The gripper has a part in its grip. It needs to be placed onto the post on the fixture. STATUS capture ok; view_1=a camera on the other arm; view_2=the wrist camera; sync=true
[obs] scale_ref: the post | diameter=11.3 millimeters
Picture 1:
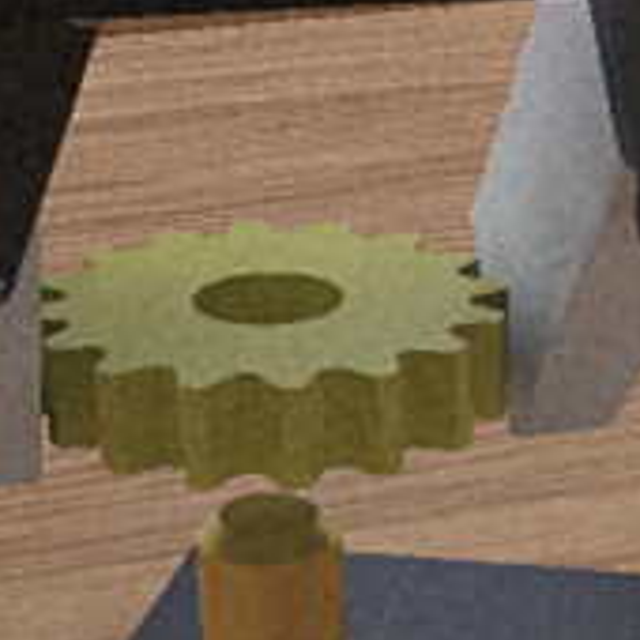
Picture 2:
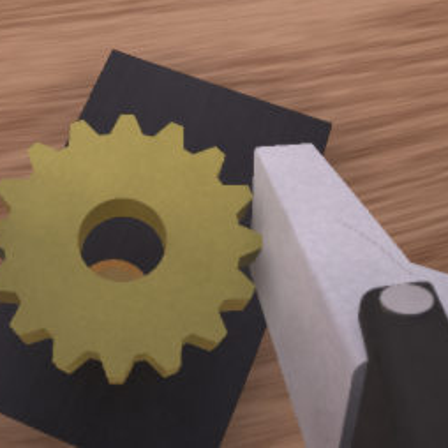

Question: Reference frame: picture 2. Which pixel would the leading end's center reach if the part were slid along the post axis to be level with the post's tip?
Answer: [123, 269]
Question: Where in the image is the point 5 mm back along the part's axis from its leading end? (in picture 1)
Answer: [271, 333]
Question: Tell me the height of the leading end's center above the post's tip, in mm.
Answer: 8.3 mm
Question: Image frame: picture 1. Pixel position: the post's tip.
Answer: [268, 513]
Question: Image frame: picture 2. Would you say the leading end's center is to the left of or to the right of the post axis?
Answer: right
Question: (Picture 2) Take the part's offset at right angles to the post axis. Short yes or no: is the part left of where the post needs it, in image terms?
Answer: No
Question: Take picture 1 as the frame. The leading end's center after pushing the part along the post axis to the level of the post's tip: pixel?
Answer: [281, 493]
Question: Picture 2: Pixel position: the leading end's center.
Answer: [122, 255]
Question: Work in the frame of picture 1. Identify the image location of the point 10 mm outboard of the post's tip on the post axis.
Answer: [260, 393]
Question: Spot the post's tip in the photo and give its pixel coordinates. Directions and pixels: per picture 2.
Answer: [112, 292]
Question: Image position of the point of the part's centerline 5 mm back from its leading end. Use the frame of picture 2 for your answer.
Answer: [122, 245]
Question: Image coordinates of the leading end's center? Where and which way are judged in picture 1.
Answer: [274, 394]
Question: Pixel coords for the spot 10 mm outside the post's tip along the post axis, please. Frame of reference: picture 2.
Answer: [111, 277]
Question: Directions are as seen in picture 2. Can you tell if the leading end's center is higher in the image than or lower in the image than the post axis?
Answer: higher
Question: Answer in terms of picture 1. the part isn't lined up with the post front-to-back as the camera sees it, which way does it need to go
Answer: forward, toward the camera
